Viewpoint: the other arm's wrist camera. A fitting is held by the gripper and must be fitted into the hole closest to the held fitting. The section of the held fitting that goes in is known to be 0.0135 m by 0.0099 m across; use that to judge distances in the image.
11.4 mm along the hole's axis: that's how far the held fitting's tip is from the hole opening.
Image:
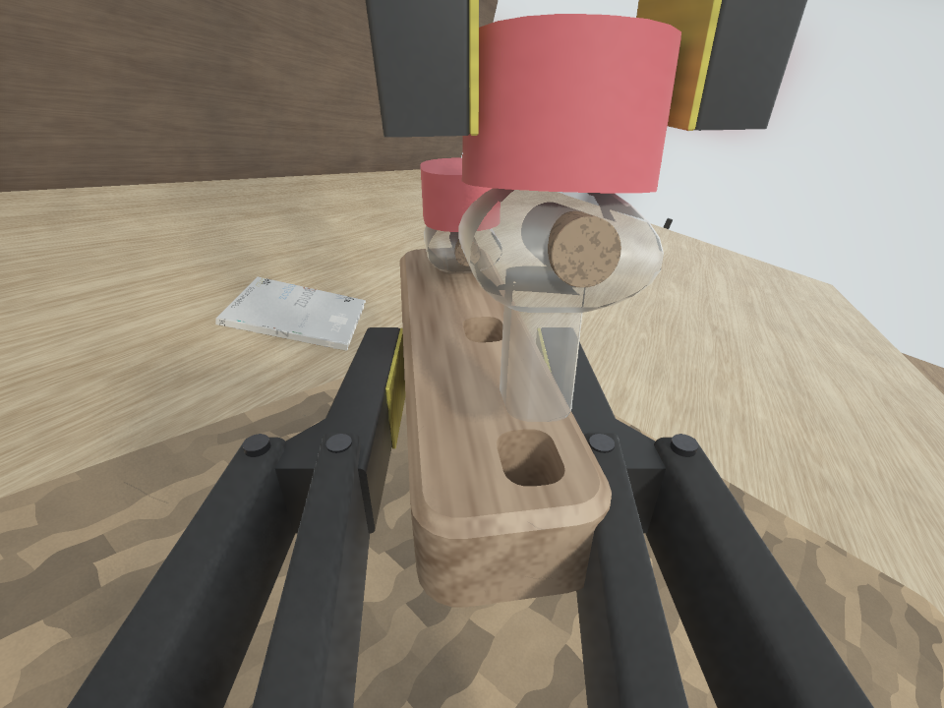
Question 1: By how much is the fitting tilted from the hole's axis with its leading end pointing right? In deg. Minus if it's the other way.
-0.5
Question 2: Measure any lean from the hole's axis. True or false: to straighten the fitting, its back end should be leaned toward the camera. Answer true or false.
true
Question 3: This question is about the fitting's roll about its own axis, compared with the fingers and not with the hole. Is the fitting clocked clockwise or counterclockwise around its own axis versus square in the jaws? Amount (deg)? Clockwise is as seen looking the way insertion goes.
clockwise, 2.5°
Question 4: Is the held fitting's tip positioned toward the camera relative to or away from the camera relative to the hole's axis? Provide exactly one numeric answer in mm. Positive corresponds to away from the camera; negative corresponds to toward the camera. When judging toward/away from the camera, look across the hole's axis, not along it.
0
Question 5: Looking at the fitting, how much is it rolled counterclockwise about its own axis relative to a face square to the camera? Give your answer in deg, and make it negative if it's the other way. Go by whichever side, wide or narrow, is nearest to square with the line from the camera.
14.5
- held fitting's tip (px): [533, 401]
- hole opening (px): [529, 455]
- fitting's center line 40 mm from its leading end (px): [557, 120]
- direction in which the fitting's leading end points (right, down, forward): [-0.03, 0.93, 0.36]
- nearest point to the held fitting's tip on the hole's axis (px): [533, 400]
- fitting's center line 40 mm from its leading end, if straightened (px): [554, 120]
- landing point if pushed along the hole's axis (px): [529, 456]
